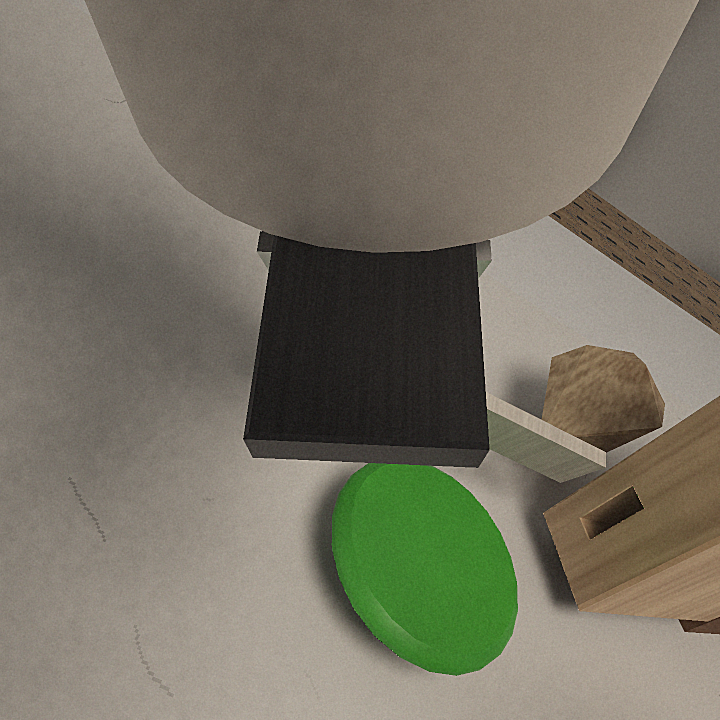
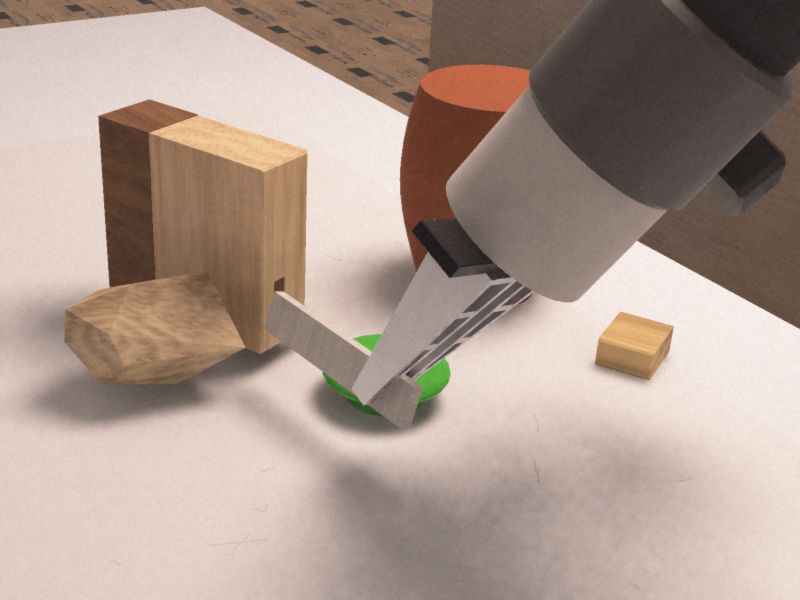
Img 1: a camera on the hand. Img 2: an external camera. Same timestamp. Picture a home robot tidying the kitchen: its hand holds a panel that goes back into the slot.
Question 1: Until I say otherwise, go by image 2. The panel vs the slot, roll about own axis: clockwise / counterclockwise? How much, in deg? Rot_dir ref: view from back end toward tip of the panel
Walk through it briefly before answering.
Across its tip, its midline runs from (268, 328) to (278, 291)
Matched to the slot, that would run from (273, 327) to (273, 292)
So it's rolled about 17° clockwise
So: Clockwise, 17°
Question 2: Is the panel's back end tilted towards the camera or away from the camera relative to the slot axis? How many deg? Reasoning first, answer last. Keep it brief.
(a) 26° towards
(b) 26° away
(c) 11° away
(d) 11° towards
If it were straight, the panel would be seen about 56° from end-on
It's seen about 45° from end-on
Its back end leans 56 - 45 = 11° towards the camera, so its tip points away from the camera
So: d
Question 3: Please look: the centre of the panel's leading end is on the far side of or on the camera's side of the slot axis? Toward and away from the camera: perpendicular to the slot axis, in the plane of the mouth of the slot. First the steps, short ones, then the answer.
Image 2: tip at (273, 310), slot at (279, 299)
Image 1: tip at (582, 468), slot at (610, 513)
Let g be the gap along the axis, d the offset away from image 2's camera, and s the offset downward in image 2
s ≈ 5.3 mm
In image 2 it looks -0.7 mm out along the axis: 0.83 g + 0.56 d = -0.7
In image 1 it looks -11.2 mm across the axis (down is positive): 1.0 d + 0.02 s = -11.2
Solving: g = 6.8 mm, d = -11.3 mm
So: Camera's side
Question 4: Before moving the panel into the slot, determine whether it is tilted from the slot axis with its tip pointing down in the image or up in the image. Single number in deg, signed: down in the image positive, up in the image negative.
-9
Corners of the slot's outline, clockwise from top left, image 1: (580, 517), (632, 485), (643, 508), (589, 539)
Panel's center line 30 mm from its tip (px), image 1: (500, 427)
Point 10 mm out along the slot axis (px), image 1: (586, 508)
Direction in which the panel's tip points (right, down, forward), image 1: [0.87, 0.42, 0.25]
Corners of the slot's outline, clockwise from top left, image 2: (274, 282), (284, 276), (284, 316), (274, 321)
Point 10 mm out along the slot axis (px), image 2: (297, 306)
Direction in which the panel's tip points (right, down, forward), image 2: [-0.64, -0.40, 0.66]
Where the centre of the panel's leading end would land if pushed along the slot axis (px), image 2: (261, 305)
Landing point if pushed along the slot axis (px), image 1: (598, 472)
